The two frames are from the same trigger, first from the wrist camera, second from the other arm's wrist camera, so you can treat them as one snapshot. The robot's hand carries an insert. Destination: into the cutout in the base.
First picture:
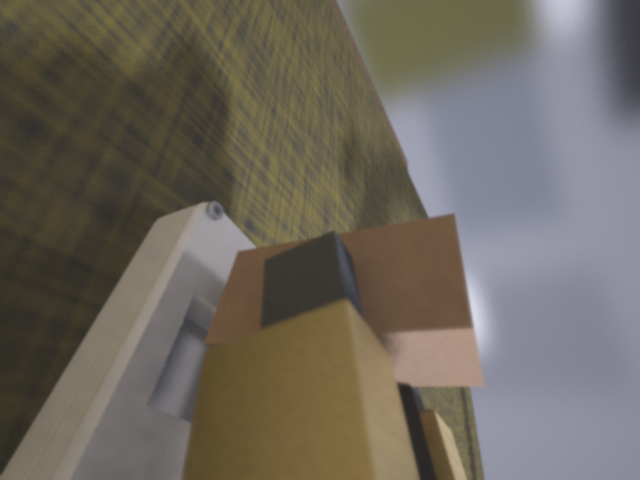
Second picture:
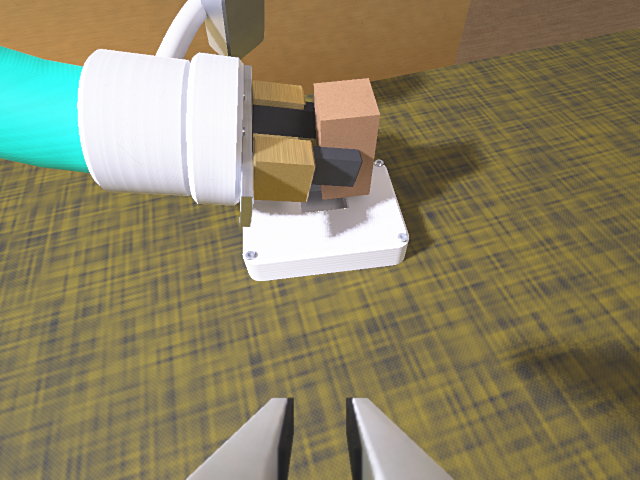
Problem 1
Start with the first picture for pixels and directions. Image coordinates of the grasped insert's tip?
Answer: (250, 319)

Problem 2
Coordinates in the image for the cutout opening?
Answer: (212, 366)

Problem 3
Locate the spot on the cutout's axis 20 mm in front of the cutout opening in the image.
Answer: (264, 363)

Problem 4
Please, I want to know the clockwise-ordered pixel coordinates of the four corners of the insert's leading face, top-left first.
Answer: (237, 251), (282, 301), (262, 386), (203, 343)

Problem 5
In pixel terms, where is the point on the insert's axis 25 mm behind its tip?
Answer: (320, 313)

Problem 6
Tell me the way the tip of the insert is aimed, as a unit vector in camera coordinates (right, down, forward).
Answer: [-0.92, 0.16, 0.37]

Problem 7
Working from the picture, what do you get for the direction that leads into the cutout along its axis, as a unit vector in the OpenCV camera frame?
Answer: [-0.88, 0.21, 0.43]

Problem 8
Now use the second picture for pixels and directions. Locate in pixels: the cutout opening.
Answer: (322, 192)

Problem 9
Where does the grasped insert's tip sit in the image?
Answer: (342, 179)

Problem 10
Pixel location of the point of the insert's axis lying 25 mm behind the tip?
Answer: (343, 153)

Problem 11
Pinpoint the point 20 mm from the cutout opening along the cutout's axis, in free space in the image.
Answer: (321, 172)

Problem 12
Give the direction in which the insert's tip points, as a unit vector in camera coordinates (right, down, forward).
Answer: [0.03, 0.53, 0.85]

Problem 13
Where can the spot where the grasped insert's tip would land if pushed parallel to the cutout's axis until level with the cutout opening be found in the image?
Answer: (342, 189)

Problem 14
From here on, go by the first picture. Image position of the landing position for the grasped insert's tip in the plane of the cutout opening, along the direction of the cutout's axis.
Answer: (225, 322)

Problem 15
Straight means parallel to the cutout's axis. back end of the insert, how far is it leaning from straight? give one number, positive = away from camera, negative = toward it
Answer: +4.3°

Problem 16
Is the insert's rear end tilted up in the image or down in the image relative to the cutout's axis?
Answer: down

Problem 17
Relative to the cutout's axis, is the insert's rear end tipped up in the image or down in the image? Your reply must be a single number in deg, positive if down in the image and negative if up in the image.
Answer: 2.2

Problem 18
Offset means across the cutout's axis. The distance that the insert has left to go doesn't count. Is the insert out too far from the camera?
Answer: Yes

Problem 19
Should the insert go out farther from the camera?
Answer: No

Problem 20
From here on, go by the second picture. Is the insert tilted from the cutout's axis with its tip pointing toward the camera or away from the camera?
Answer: away

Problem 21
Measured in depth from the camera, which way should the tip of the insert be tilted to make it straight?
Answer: Toward the camera
